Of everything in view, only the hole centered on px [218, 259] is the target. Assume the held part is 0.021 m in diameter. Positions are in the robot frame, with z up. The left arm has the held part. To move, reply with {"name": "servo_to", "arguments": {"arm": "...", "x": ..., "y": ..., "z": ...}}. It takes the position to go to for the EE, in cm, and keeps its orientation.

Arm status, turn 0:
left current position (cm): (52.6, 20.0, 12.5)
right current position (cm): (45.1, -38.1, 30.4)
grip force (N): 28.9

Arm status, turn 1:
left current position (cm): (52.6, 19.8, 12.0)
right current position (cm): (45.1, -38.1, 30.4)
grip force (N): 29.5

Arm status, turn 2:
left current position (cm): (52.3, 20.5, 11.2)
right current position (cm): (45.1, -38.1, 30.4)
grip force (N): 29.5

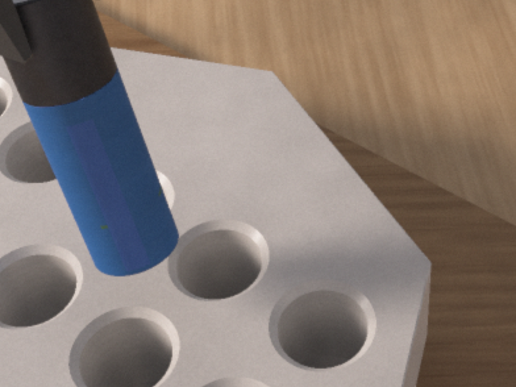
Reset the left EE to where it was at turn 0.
{"name": "servo_to", "arguments": {"arm": "left", "x": 52.6, "y": 20.0, "z": 12.5}}
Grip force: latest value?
29.5 N
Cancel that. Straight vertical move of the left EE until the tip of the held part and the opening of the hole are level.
{"name": "servo_to", "arguments": {"arm": "left", "x": 52.3, "y": 20.5, "z": 9.4}}
